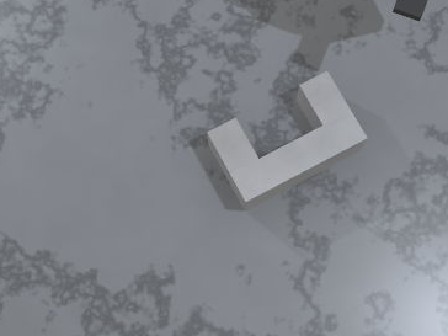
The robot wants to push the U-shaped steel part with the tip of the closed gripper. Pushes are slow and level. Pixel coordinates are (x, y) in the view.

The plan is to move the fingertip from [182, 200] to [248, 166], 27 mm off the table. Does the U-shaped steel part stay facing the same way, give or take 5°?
Yes
